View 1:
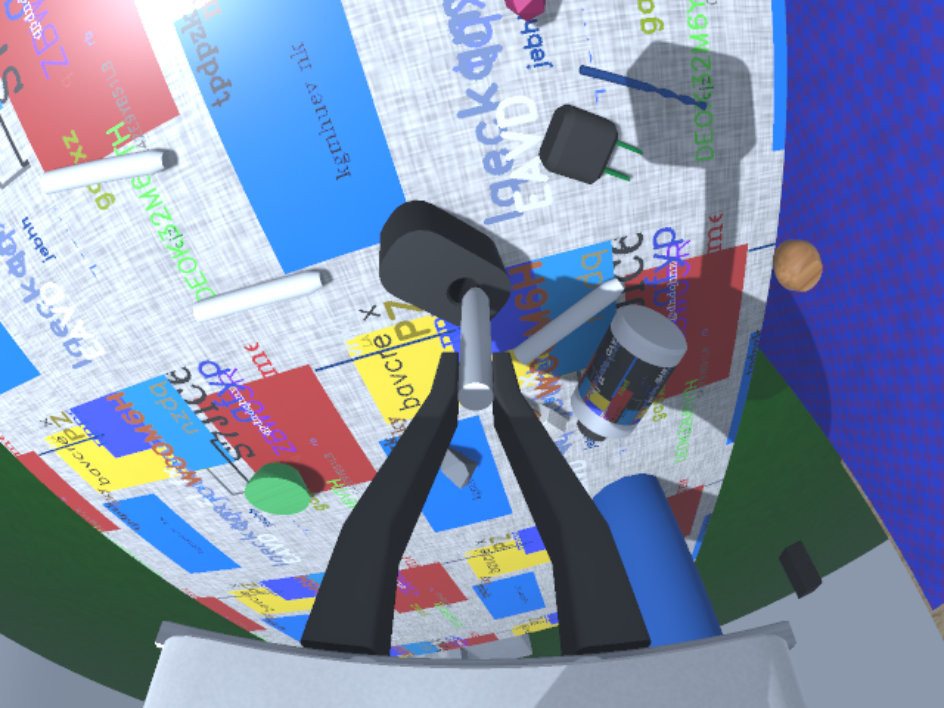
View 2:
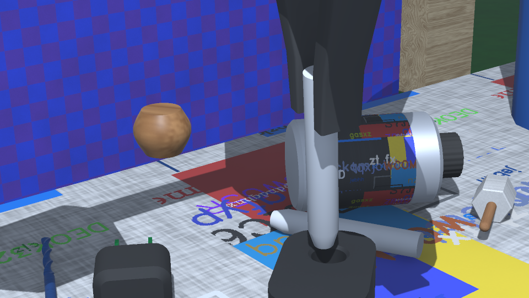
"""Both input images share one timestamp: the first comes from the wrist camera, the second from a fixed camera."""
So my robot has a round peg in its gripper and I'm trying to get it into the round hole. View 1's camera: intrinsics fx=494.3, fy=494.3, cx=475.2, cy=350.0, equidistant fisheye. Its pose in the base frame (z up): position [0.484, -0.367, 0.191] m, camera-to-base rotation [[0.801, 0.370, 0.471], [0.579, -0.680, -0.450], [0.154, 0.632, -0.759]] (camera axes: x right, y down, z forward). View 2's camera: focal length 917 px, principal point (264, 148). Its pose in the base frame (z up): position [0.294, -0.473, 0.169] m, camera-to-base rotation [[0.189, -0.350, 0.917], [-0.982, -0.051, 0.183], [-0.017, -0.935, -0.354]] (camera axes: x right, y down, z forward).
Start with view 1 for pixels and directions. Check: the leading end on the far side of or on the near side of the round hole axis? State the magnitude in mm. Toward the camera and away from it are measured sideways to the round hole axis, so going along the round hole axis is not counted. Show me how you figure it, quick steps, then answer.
View 1: leading end at (475, 294), round hole at (463, 292)
View 2: leading end at (323, 243), round hole at (328, 253)
Let g be the gap along the axis, d the offset away from view 1's camera, and s the offset to the right in view 1
s ≈ 4.2 mm
In view 1 it looks 2.1 mm out along the axis: 0.56 g + 0.83 d - 0.02 s = 2.1
In view 2 it looks 3.5 mm out along the axis: 0.89 g + 0.3 d + 0.35 s = 3.5
Solving: g = 1.8 mm, d = 1.4 mm
Answer: Far side, 1.4 mm

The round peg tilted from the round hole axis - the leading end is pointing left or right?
Right

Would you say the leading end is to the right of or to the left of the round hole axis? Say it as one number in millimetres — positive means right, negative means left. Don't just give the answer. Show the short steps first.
Leading end at (475, 294), round hole at (463, 292)
Gap along the axis ≈ 1.8 mm
Pushed straight in, it lands at (474, 292)
Its miss has a component of 10.7 px right
Scale that way ≈ 2.54 px/mm
Offset = 10.7 / 2.54 = 4.2 mm
Answer: 4.2

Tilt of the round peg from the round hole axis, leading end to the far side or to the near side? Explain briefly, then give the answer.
Leading end at (475, 294)
50 mm back along its center line: (475, 369)
If it were straight, that would be at (500, 381)
The difference has a component of 16.2 px to the near side
At about 2.33 px/mm, that's 16.2 / 2.33 = 7.0 mm
Its rear end leans asin(7.0 / 50) = 8° that way, so its leading end points to the far side
Answer: Far side
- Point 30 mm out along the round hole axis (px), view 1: (475, 339)
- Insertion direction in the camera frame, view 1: [-0.15, -0.63, 0.76]
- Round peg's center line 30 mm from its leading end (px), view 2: (322, 167)
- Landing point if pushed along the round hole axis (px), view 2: (323, 247)

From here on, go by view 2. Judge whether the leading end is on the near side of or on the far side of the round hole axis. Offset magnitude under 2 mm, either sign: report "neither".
Far side

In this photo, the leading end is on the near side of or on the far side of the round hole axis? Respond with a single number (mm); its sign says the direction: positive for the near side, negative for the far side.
-4.1

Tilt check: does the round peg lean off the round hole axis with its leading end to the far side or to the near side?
Far side
